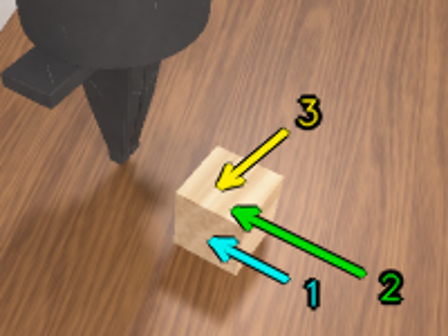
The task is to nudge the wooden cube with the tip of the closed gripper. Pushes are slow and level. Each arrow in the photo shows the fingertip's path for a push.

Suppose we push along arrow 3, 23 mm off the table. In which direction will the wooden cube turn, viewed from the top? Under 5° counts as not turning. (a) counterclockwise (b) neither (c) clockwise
a
